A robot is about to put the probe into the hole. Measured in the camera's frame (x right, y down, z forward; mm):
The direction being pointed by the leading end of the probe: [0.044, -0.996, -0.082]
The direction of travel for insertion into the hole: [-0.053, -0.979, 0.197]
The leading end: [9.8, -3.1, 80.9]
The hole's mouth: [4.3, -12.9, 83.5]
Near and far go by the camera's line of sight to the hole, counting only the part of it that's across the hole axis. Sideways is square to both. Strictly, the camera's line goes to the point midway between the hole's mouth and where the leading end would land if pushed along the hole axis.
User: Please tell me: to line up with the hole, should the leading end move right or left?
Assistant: left

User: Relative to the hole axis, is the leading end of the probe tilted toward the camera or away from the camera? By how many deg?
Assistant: toward, 16 deg

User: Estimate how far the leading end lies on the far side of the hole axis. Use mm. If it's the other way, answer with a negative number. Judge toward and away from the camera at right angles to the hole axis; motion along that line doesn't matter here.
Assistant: 0

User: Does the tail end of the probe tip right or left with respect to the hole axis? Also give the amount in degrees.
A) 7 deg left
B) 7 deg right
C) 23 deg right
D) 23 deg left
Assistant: A
